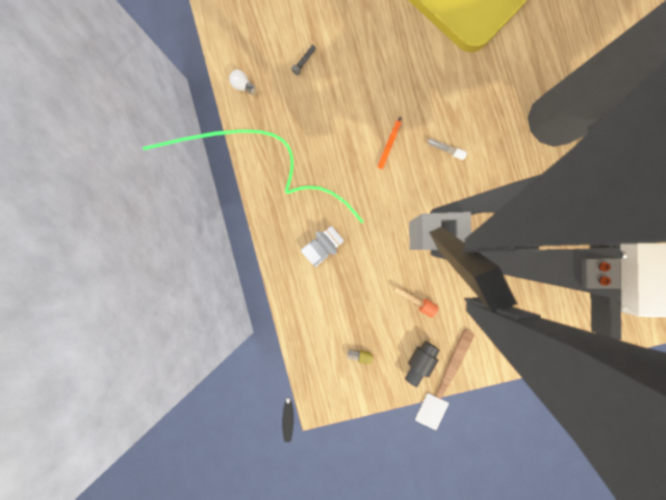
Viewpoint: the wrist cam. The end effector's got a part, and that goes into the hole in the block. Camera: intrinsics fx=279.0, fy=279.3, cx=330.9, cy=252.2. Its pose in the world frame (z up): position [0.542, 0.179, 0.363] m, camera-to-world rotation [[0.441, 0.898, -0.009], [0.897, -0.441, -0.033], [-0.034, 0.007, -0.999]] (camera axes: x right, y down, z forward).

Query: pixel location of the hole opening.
(449, 230)
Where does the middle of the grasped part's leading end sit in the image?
(439, 238)
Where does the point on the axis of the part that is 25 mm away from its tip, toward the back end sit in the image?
(449, 247)
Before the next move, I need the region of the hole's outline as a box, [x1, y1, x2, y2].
[441, 218, 456, 241]
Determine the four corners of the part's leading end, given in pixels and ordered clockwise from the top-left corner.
(428, 232), (440, 226), (450, 245), (438, 250)
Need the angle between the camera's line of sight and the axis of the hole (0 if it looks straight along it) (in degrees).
17
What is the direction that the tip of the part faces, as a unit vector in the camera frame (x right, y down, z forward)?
[0.18, -0.22, 0.96]
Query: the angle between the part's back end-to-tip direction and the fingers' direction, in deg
16
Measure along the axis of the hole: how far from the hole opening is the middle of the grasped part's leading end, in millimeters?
16 mm
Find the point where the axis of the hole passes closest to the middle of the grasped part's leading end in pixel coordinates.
(457, 228)
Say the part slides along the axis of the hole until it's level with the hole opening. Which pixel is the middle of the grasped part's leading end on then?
(432, 239)
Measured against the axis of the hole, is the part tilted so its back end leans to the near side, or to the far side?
near side
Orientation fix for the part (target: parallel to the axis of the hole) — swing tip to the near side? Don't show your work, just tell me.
yes
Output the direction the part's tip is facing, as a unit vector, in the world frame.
[-0.13, 0.23, -0.96]
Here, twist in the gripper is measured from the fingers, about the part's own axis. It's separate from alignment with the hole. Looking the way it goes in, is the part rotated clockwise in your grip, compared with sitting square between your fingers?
No
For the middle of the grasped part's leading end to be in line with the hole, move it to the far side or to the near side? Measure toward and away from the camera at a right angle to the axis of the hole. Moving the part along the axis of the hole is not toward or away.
far side
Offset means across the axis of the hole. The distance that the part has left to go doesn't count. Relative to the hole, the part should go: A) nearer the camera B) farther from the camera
B
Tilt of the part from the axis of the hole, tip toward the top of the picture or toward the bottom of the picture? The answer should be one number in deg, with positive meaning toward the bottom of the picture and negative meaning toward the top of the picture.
-12
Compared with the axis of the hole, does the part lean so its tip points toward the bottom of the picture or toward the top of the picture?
up
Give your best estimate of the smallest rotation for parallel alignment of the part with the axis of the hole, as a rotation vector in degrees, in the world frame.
[-9, -10, -1]
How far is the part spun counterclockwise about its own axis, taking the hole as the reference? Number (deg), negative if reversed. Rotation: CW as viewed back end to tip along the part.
27
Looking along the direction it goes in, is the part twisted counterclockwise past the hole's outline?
Yes.
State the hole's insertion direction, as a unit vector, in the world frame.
[0.04, 0.07, -1.00]
